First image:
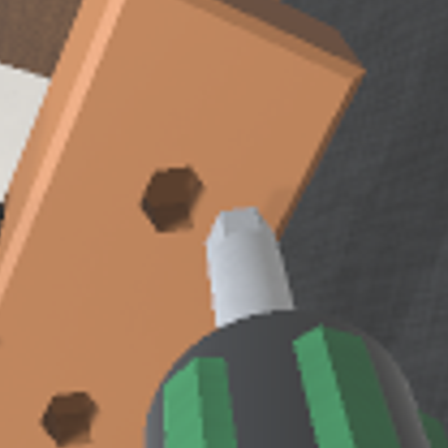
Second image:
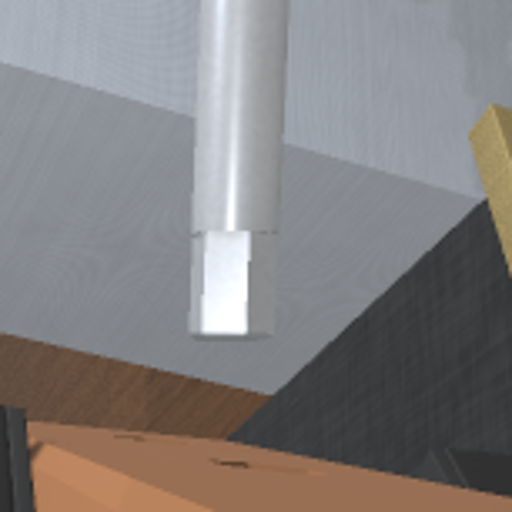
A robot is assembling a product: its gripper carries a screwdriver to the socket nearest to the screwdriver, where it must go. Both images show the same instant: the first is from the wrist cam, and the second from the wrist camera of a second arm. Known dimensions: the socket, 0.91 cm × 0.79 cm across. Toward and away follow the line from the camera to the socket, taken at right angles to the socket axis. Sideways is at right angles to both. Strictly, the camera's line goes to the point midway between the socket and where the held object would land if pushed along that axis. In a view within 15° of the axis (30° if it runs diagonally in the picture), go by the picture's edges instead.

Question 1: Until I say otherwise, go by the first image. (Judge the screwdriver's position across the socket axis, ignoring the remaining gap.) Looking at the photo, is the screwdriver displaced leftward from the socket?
No
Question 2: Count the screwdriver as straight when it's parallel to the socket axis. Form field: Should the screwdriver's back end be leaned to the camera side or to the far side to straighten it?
The back end should be leaned 4° to the far side.
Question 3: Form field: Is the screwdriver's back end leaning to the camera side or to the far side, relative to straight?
The back end leans 4° to the camera side.
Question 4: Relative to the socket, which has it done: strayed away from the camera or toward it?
away
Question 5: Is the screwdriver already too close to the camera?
No
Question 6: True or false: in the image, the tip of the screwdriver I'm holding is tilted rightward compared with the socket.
True
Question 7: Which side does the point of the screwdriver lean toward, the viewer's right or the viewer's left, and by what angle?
The viewer's right, 3°
